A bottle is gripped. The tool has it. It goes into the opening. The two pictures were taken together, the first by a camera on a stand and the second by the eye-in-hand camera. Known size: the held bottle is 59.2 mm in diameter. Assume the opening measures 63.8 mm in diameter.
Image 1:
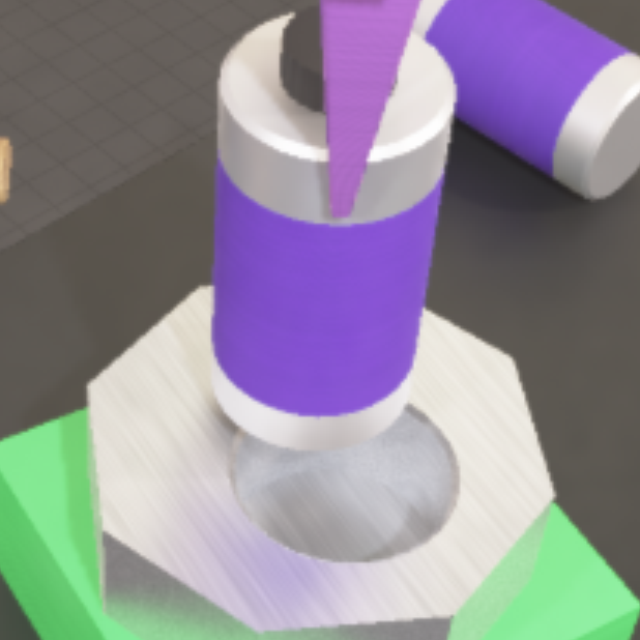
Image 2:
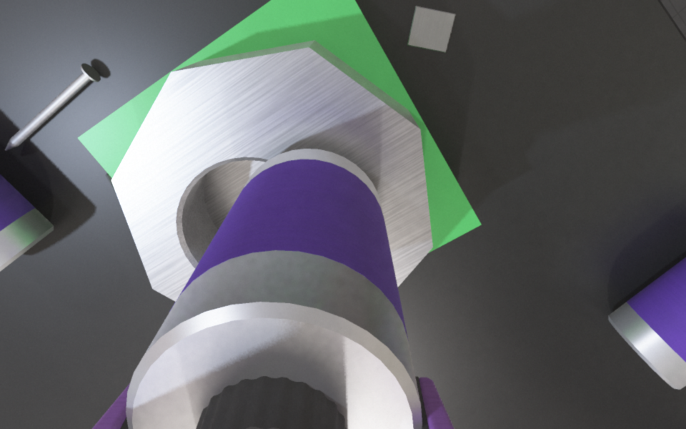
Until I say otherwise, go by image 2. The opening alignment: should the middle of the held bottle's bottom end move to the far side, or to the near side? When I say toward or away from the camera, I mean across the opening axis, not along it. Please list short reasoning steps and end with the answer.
Image 2: leading end at (310, 217), opening at (253, 231)
Image 1: leading end at (310, 378), opening at (344, 470)
Let g be the gap along the axis, d the offset away from image 2's camera, and s the offset to the right in image 2
s ≈ 21.8 mm
In image 2 it looks -13.7 mm out along the axis: 0.46 g + 0.88 d - 0.1 s = -13.7
In image 1 it looks 25.2 mm out along the axis: 0.64 g - 0.14 d + 0.76 s = 25.2
Solving: g = 9.5 mm, d = -18.1 mm
Answer: far side
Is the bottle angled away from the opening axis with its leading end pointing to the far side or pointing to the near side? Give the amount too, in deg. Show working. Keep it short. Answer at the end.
If it were straight, the bottle would be seen about 24° from end-on
It's seen about 23° from end-on
Its rear end leans 24 - 23 = 1° to the near side, so its leading end points to the far side
Answer: 1° to the far side
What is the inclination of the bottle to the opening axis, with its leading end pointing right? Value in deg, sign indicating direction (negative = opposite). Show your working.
Leading end at (310, 217)
50 mm back along its center line: (300, 277)
If it were straight, that would be at (301, 280)
The difference has a component of 1.4 px left
At about 3.14 px/mm, that's 1.4 / 3.14 = 0.4 mm
Its rear end leans asin(0.4 / 50) = 0° that way
Answer: 0
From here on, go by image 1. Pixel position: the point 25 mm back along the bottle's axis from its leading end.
(315, 319)
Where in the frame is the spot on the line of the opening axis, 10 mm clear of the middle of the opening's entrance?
(347, 448)
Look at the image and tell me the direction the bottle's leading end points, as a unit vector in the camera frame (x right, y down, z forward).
[-0.04, 0.66, 0.75]
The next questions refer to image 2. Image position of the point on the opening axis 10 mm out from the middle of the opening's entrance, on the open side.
(249, 241)
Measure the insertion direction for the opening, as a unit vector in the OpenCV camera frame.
[0.00, -0.40, 0.92]
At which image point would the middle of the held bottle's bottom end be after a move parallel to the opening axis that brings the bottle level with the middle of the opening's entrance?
(312, 208)
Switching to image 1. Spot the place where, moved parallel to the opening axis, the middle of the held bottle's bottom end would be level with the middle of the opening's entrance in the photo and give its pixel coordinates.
(307, 400)
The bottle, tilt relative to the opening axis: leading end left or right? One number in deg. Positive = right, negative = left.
+1
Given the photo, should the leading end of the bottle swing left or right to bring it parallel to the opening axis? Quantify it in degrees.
1° left
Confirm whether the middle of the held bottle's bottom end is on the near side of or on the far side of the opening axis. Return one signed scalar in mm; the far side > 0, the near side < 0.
+24.9
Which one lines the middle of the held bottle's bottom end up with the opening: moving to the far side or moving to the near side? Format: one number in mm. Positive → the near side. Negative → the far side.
+24.9
